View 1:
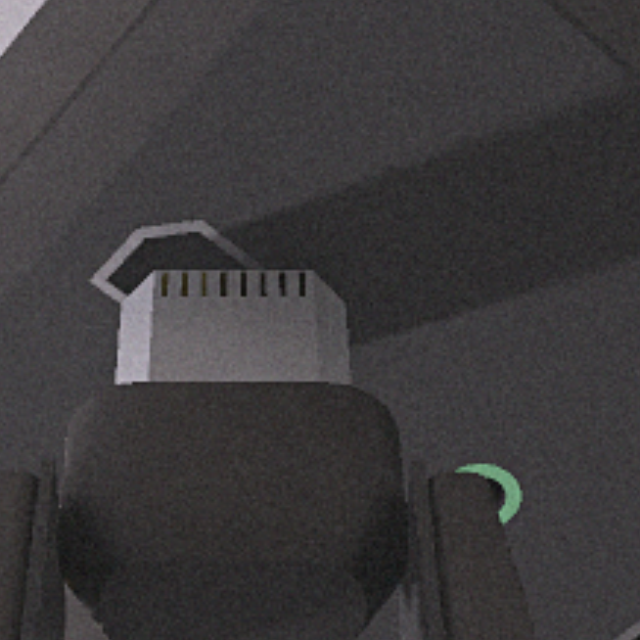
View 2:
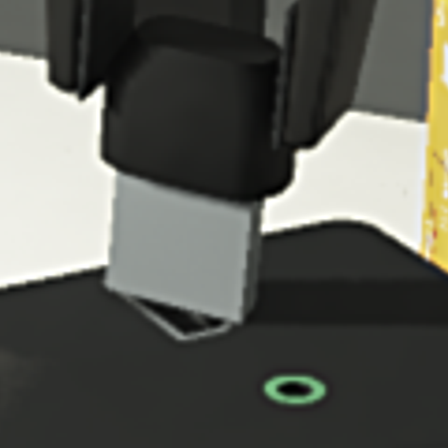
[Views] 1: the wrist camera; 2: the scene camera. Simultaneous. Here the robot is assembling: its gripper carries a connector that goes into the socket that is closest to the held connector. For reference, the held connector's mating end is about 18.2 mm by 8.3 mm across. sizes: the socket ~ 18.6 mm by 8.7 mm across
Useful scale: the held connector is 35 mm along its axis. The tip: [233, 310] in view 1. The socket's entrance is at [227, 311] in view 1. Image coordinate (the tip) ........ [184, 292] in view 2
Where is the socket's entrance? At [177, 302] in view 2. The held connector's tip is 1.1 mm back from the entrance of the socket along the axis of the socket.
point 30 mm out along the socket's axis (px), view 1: [191, 536]
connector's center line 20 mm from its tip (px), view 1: [233, 467]
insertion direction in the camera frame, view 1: [0.08, -0.59, 0.80]
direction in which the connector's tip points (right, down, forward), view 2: [-0.11, 0.92, 0.37]
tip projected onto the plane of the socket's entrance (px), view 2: [184, 300]
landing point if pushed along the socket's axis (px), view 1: [234, 303]
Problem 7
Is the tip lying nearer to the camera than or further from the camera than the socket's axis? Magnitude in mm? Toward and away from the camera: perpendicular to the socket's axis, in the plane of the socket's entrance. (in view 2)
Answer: 0.5 mm further
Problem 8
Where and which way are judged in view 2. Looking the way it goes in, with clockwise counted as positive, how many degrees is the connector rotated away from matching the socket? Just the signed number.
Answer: -39
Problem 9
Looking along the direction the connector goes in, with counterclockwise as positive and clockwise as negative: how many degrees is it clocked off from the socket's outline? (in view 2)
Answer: 39°
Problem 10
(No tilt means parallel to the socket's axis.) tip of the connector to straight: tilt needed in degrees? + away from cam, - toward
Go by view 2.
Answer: -5°
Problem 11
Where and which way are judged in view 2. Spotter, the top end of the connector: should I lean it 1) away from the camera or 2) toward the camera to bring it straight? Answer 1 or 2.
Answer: 1
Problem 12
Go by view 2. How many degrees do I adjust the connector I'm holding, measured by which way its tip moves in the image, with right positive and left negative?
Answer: 3°
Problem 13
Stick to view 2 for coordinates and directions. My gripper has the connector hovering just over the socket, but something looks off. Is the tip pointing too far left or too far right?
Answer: Too far left.
